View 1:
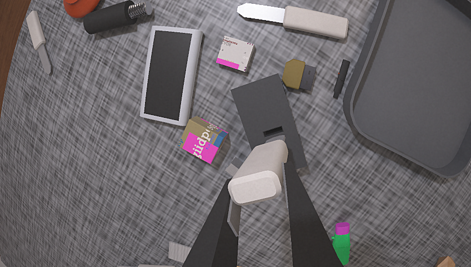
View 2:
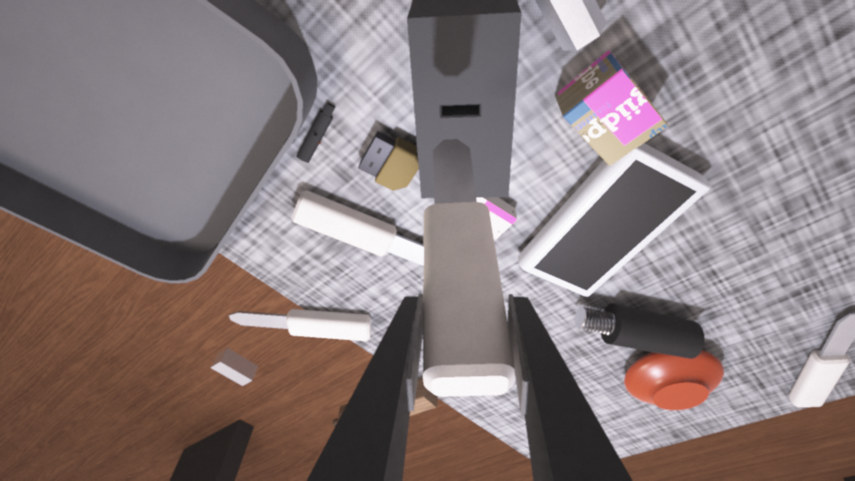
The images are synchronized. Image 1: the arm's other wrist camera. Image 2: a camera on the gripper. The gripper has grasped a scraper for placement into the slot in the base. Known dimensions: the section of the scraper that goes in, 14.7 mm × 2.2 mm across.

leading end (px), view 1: [276, 137]
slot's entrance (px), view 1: [273, 132]
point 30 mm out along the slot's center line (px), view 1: [272, 139]
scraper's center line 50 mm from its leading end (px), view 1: [270, 152]
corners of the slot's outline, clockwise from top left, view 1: [263, 132], [281, 126], [283, 131], [264, 137]
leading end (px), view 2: [450, 140]
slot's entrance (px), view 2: [460, 110]
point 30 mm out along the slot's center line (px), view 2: [460, 143]
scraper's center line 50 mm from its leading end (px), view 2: [456, 220]
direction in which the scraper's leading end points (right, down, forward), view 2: [0.01, -0.67, 0.74]
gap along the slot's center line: 26.8 mm
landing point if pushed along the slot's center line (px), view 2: [451, 111]
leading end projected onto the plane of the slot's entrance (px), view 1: [277, 130]
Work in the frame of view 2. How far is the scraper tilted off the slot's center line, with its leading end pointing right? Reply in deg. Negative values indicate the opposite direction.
-3
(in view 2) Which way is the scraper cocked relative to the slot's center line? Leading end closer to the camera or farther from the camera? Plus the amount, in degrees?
closer, 3°
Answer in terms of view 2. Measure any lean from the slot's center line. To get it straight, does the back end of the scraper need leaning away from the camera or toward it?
Toward the camera
